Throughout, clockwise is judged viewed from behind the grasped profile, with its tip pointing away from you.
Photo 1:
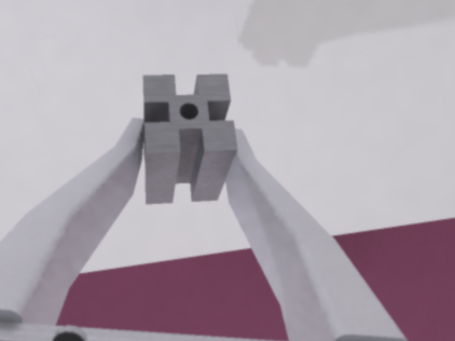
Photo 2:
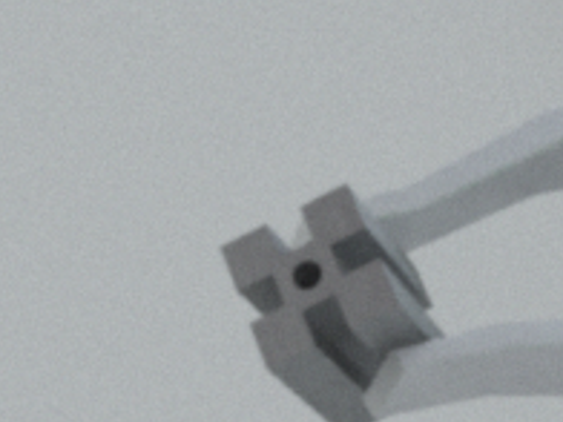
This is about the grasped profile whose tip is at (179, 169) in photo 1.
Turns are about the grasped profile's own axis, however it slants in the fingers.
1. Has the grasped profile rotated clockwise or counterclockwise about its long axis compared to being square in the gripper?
counterclockwise
